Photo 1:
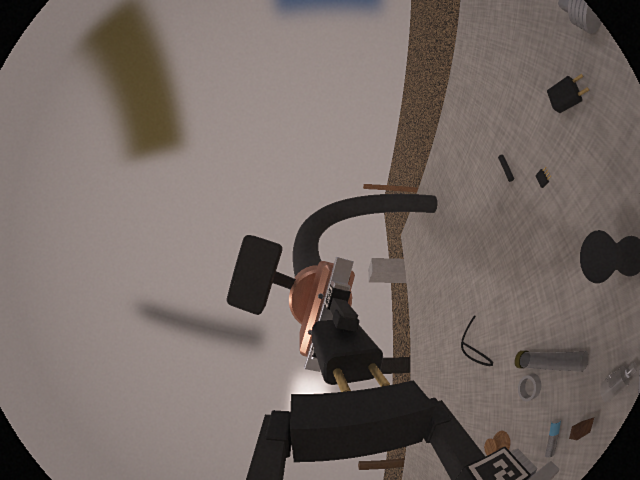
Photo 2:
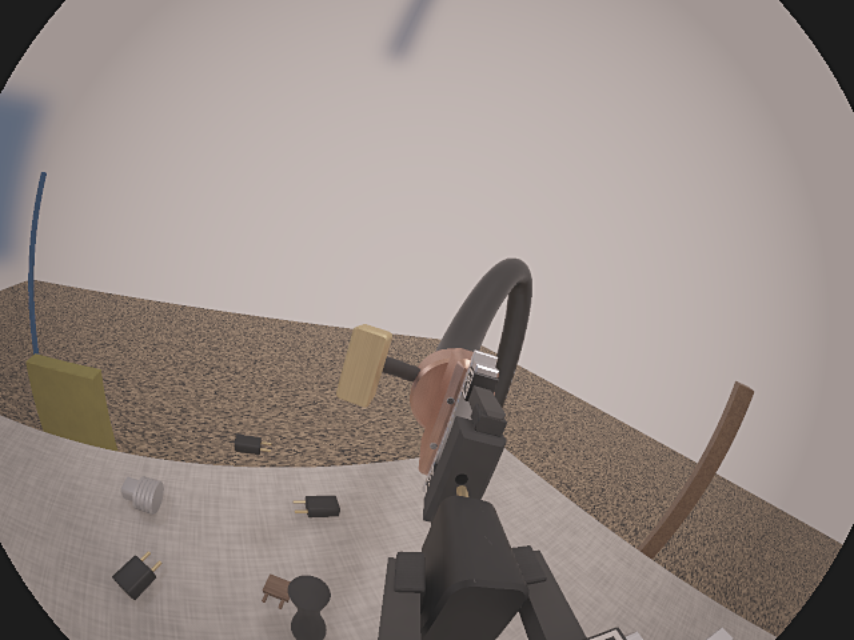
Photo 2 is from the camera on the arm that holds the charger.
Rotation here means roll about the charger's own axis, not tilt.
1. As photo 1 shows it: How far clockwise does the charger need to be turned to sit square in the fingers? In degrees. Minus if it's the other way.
+14.8
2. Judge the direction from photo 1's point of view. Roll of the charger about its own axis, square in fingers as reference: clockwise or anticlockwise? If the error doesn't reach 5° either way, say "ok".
anticlockwise
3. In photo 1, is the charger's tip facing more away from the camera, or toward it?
toward
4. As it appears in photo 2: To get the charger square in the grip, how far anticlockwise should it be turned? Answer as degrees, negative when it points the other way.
+14.8
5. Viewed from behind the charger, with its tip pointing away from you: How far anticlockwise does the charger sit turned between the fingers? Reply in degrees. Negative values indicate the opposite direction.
-14.8
